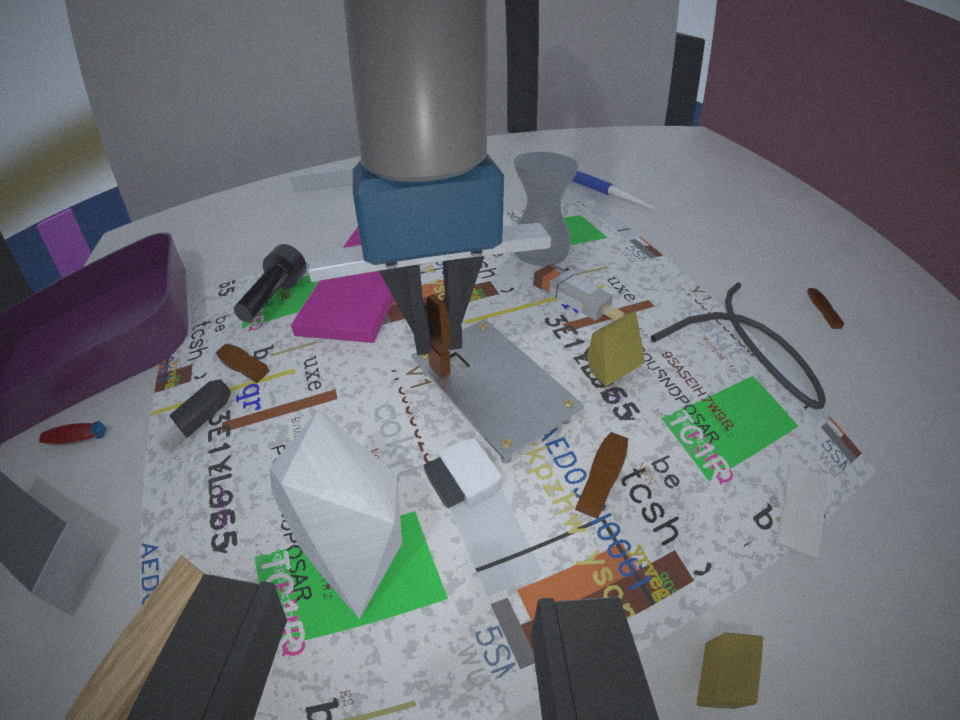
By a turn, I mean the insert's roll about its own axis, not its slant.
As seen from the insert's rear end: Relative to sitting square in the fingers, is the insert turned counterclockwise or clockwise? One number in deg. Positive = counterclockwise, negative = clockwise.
24
